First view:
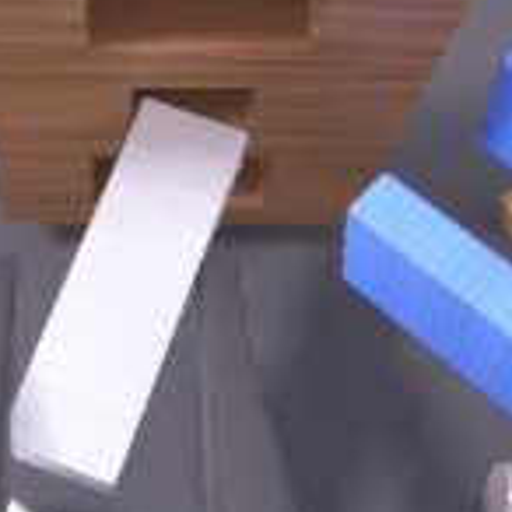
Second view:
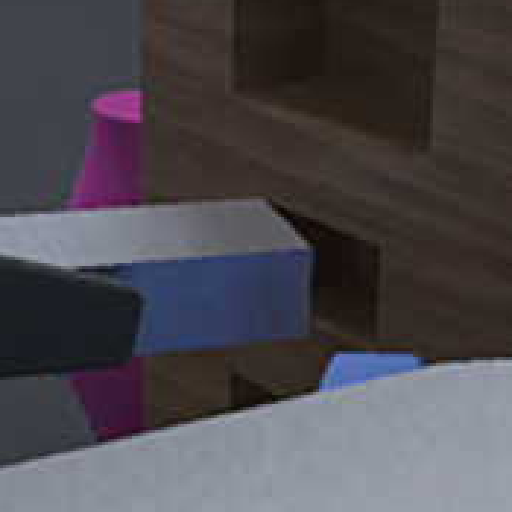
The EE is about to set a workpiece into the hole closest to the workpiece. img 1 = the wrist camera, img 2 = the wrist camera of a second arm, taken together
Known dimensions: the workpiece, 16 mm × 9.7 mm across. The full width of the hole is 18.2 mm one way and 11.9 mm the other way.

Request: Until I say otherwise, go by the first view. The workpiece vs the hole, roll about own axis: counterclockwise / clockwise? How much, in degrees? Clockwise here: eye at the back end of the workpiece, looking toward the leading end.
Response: 0°
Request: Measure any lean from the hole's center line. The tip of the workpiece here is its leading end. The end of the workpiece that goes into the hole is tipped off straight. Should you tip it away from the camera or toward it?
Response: toward
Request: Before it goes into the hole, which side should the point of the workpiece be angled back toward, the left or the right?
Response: It should be angled back toward the left.
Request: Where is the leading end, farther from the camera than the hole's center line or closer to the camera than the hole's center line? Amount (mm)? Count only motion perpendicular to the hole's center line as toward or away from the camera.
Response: 2.3 mm closer
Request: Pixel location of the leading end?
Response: (194, 131)
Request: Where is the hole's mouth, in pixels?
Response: (190, 107)
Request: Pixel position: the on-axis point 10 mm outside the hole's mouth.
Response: (192, 167)
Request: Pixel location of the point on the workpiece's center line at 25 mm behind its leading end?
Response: (134, 278)
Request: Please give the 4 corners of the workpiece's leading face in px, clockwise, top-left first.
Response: (144, 97), (248, 133), (240, 163), (142, 129)
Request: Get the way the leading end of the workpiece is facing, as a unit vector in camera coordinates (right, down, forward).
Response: [0.36, -0.88, 0.32]
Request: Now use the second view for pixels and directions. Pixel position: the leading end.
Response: (284, 265)
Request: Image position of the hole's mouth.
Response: (321, 275)
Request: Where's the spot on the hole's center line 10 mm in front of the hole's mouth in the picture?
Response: (247, 295)
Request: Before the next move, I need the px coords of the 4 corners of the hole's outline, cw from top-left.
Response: (267, 200), (380, 247), (376, 353), (265, 302)
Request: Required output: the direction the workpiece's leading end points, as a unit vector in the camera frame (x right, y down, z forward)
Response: [0.90, -0.11, 0.42]
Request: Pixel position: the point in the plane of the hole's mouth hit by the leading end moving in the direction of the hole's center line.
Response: (322, 255)
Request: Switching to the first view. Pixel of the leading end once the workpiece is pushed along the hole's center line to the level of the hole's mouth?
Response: (193, 100)
